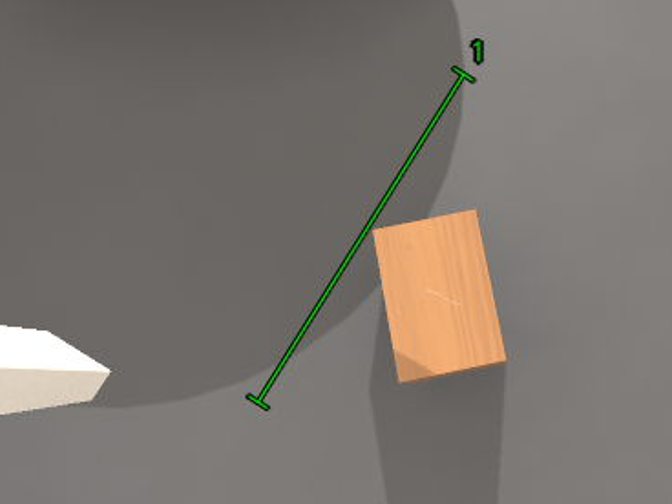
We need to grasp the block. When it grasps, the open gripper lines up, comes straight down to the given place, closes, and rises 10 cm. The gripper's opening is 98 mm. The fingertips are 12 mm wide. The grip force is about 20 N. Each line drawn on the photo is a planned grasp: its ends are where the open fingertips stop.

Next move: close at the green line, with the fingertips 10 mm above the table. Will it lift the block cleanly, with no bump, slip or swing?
No.
